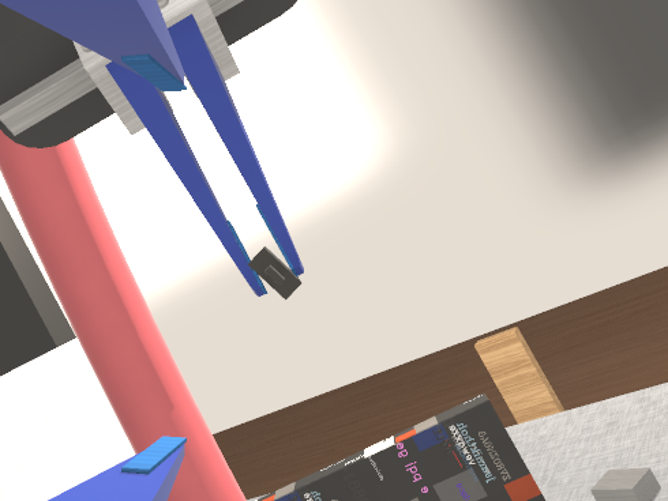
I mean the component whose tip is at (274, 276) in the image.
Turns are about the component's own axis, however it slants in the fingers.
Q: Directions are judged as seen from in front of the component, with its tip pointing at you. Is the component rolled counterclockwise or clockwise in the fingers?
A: counterclockwise

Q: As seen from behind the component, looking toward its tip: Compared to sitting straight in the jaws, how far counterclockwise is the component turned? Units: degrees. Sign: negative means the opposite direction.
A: -18

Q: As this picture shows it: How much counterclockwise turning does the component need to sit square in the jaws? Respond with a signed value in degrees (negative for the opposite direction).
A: -18

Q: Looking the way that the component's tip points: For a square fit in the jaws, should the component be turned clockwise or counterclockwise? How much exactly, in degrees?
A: 18° counterclockwise
